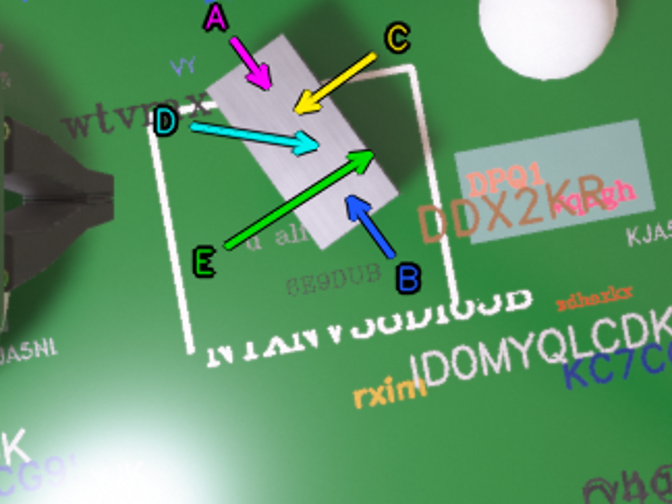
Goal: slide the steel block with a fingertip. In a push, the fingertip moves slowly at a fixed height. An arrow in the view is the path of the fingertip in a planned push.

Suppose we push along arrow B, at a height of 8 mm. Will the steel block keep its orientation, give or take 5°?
Yes.

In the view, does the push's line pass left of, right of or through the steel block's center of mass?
Through it

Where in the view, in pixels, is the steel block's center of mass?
[307, 143]

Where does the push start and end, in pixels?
From [391, 255] to [350, 199]
